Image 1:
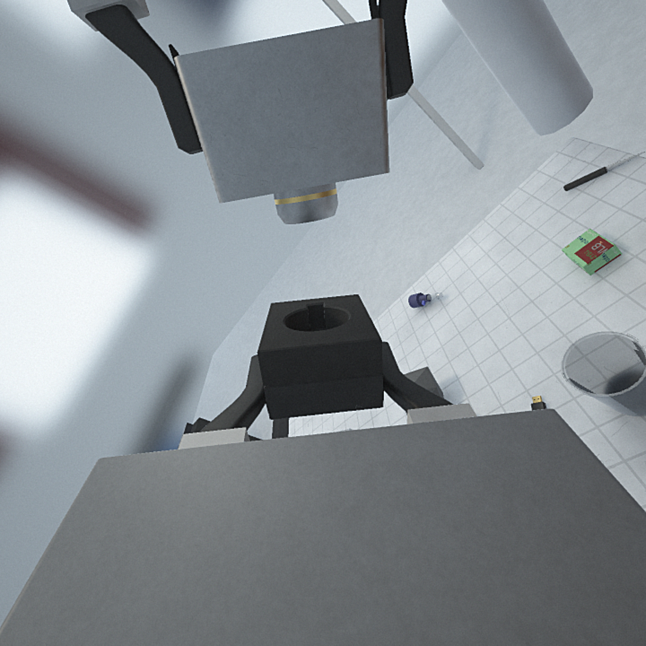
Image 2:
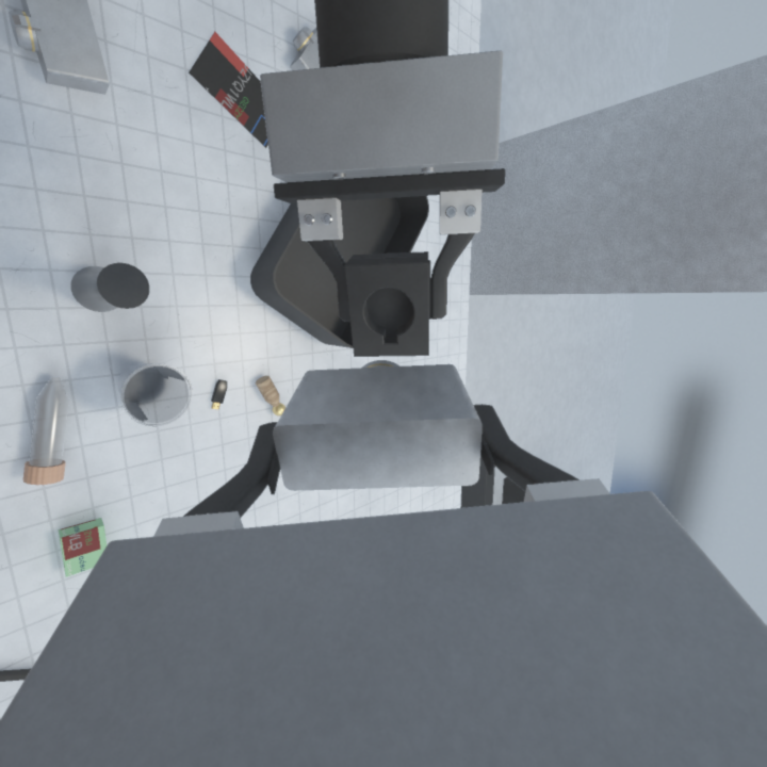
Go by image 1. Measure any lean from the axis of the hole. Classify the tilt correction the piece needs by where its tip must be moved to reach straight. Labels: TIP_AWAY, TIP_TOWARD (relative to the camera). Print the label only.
TIP_TOWARD

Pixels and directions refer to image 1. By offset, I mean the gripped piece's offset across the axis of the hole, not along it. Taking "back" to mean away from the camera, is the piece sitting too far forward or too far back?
too far back

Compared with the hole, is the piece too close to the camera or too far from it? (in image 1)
Too far

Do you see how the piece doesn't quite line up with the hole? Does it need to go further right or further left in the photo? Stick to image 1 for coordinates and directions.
It needs to go further left.

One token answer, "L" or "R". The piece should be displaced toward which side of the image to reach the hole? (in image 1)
L

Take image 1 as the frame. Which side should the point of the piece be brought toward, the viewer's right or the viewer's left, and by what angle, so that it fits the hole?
The viewer's left, 4°

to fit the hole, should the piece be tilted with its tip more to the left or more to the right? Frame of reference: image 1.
left
